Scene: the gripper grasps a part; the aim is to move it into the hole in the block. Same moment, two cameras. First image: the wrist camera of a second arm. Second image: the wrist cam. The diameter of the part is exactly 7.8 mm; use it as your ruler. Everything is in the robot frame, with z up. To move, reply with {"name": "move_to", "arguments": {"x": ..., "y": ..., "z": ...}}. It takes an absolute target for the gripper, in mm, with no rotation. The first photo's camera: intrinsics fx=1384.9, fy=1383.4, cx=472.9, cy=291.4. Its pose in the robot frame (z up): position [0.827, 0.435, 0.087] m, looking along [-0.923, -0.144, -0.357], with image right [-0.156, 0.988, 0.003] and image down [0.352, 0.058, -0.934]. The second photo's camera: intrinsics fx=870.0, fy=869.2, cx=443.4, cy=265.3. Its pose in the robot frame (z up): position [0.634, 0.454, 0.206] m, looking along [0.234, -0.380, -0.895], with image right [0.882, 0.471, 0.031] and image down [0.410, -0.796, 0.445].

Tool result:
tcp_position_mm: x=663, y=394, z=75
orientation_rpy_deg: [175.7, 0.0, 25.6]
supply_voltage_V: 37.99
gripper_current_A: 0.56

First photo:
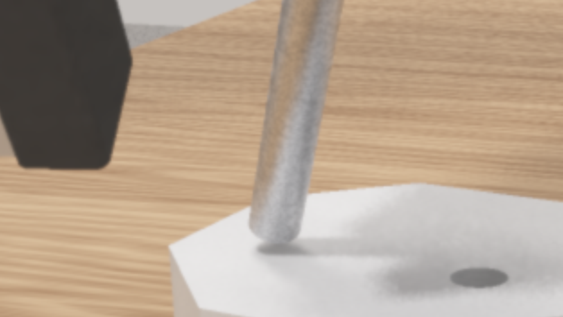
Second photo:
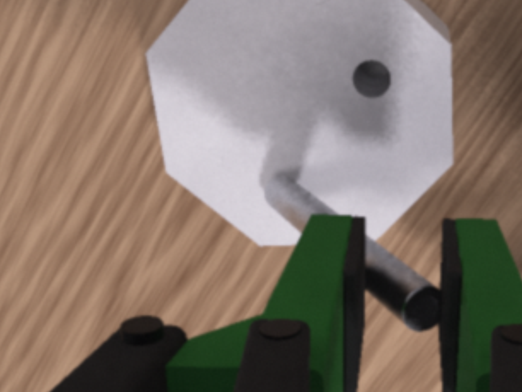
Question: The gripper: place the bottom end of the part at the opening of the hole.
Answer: {"name": "move_to", "arguments": {"x": 670, "y": 425, "z": 71}}
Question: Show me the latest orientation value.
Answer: [175.7, 0.0, 25.6]
